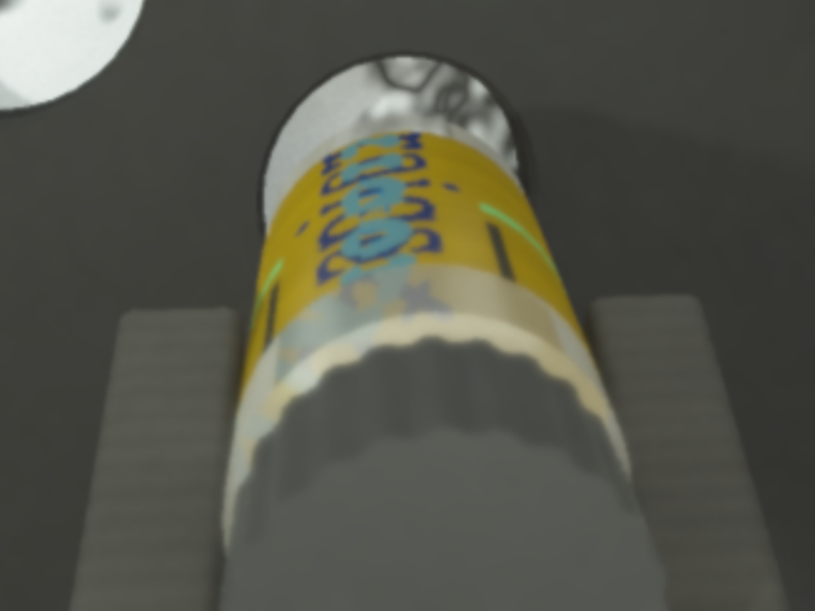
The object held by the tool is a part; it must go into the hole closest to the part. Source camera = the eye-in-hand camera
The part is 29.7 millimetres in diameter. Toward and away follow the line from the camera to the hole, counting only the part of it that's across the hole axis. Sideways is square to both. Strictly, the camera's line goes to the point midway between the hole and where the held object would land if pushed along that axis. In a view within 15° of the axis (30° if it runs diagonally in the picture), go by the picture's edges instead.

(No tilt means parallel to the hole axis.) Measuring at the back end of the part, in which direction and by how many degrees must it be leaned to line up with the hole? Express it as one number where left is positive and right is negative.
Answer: -8°
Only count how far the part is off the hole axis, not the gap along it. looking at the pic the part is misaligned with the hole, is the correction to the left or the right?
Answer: to the right
